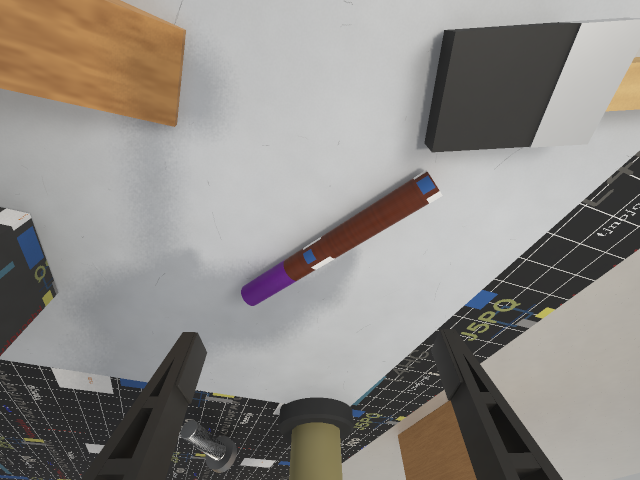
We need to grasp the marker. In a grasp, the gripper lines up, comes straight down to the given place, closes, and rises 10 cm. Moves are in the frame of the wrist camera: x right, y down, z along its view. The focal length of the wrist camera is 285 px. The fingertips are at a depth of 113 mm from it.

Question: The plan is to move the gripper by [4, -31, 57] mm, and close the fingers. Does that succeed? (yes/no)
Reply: no
